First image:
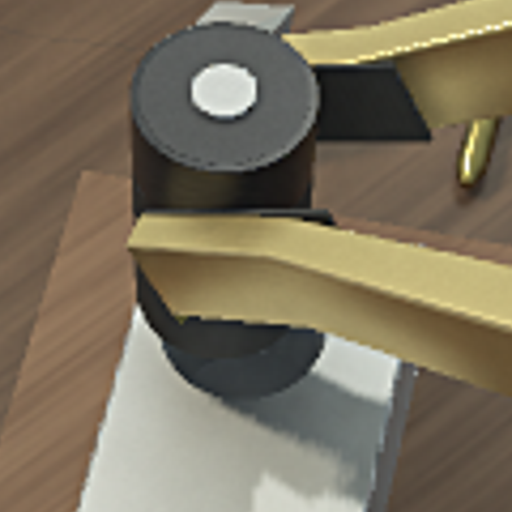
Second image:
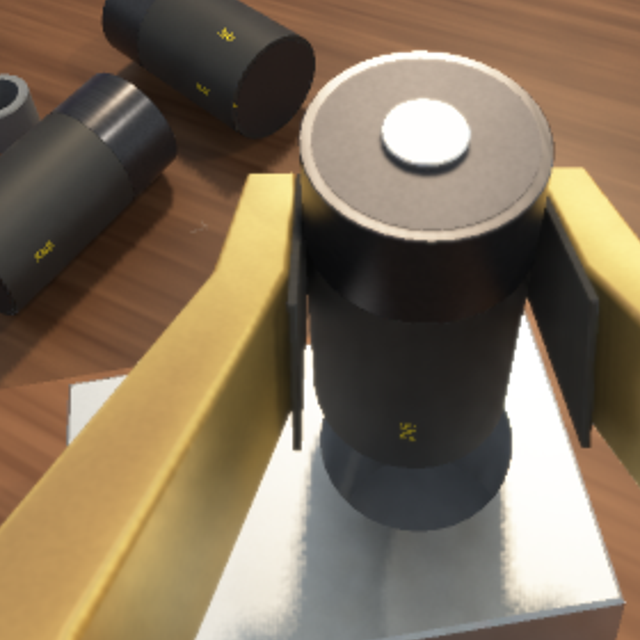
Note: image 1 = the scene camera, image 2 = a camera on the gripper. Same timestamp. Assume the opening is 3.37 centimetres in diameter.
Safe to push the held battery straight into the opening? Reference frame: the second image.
Not yet. Swing the held battery's top 4.0 degrees left and 2.0 degrees farther from the camera, pivoting on its tip. Move the held battery 4.3 mm closer to the camera. Then guide it straight in.
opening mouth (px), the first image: (243, 325)
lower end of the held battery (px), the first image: (220, 288)
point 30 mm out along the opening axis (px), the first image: (237, 246)
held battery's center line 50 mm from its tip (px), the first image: (223, 133)
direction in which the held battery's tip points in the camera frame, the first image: [-0.02, 0.50, 0.86]
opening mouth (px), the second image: (415, 435)
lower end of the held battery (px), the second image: (409, 375)
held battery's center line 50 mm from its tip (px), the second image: (421, 190)
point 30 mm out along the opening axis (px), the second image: (408, 339)
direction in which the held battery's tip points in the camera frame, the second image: [0.04, 0.71, 0.70]
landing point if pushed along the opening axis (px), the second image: (412, 412)
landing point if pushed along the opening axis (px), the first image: (223, 320)

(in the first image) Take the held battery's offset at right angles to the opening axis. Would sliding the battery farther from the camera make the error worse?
Yes

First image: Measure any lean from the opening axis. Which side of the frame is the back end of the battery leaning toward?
Right

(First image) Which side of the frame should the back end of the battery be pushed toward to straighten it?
Left
